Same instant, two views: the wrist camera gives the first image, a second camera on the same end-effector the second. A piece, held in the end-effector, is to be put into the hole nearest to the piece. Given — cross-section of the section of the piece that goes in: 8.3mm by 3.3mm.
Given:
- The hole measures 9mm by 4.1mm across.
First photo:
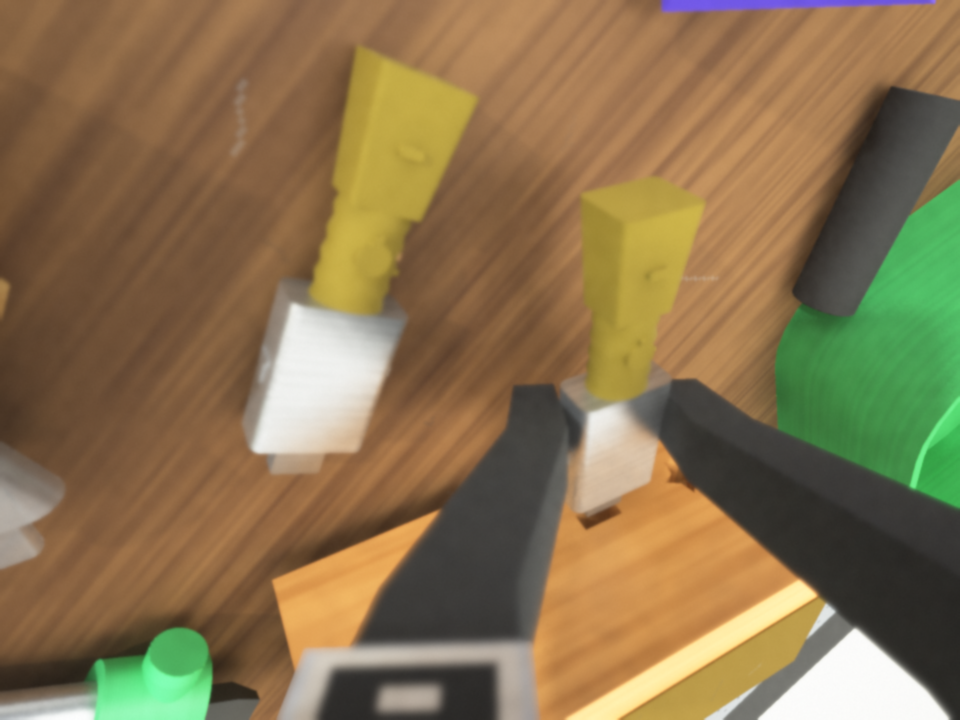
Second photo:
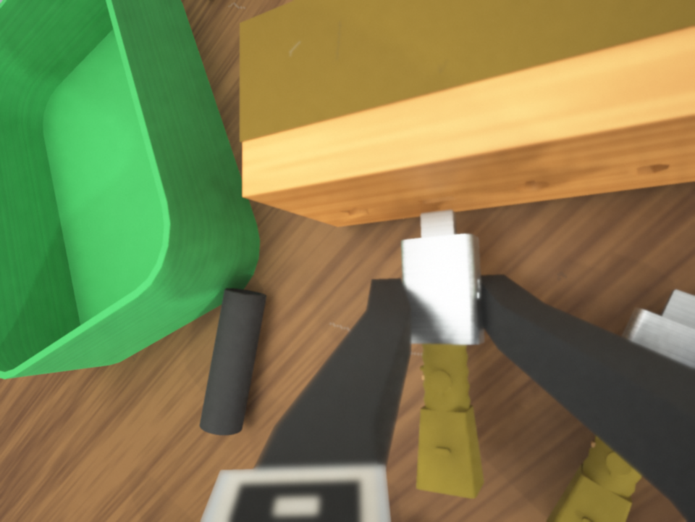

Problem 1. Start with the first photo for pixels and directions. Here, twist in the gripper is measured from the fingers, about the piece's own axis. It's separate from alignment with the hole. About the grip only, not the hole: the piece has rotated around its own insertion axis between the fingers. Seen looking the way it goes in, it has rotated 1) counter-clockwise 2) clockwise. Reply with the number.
1
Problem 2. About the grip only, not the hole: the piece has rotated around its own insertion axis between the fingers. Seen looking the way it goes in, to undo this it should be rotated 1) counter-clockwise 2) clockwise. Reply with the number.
2
